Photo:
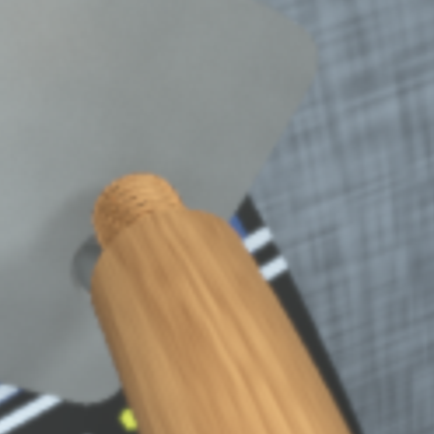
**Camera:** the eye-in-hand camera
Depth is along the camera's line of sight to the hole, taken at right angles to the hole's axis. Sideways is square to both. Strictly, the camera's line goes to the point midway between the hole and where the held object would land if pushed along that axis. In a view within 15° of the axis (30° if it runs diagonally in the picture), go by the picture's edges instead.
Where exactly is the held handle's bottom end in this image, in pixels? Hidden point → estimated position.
(135, 211)
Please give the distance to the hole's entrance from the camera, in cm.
16.0 cm
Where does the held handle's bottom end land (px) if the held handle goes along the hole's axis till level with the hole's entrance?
(123, 188)
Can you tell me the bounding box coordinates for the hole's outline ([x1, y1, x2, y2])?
[77, 230, 160, 302]
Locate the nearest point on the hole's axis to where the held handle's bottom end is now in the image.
(130, 292)
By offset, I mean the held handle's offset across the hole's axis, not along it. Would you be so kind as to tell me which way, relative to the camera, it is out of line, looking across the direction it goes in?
Toward the camera
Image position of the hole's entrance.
(119, 267)
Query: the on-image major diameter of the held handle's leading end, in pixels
83 px
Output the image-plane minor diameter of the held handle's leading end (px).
70 px
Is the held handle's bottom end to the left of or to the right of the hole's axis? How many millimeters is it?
right, 7 mm
